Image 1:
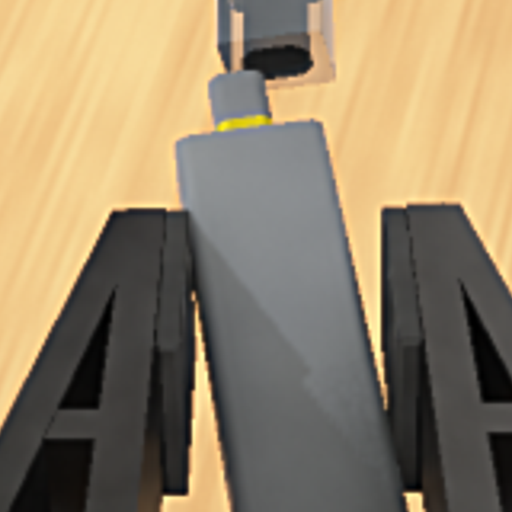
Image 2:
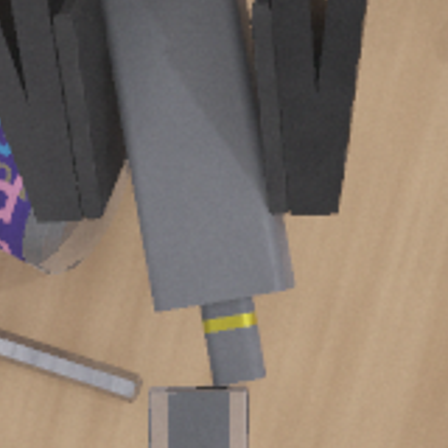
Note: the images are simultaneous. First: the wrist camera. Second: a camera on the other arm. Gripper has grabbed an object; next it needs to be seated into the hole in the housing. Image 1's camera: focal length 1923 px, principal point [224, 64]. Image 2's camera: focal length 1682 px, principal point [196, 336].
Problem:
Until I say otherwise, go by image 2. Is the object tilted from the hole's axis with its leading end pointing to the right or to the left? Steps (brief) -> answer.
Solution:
Leading end at [240, 381]
30 mm back along its center line: [179, 33]
If it were straight, that would be at [233, 27]
The difference has a component of 53.4 px to the left
At about 11.81 px/mm, that's 53.4 / 11.81 = 4.5 mm
Its back end leans asin(4.5 / 30) = 9° that way, so its leading end points to the right
Answer: Right
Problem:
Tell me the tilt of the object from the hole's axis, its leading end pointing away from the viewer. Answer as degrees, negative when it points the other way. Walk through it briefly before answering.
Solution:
If it were straight, the object would be seen about 86° from end-on
It's seen about 86° from end-on
Its back end leans 86 - 86 = 0°
Answer: 0
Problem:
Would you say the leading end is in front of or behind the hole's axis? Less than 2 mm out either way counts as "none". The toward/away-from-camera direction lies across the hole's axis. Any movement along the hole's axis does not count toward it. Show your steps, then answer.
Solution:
Image 2: leading end at [240, 381], hole at [198, 388]
Image 1: leading end at [235, 83], hole at [276, 63]
Let g be the gap along the axis, d the offset away from image 2's camera, and s the offset to the right in image 2
s ≈ 3.6 mm
In image 2 it looks 0.6 mm out along the axis: 1.0 g + 0.08 d = 0.6
In image 1 it looks 1.5 mm out along the axis: 0.81 g + 0.58 d + 0.1 s = 1.5
Solving: g = 0.5 mm, d = 1.3 mm
Answer: none
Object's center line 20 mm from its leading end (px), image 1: [276, 298]
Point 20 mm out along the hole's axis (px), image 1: [281, 285]
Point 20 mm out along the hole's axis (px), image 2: [193, 152]
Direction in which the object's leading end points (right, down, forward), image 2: [0.17, 0.98, 0.04]
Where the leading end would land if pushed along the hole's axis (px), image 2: [240, 386]
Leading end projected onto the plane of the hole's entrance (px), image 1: [235, 78]
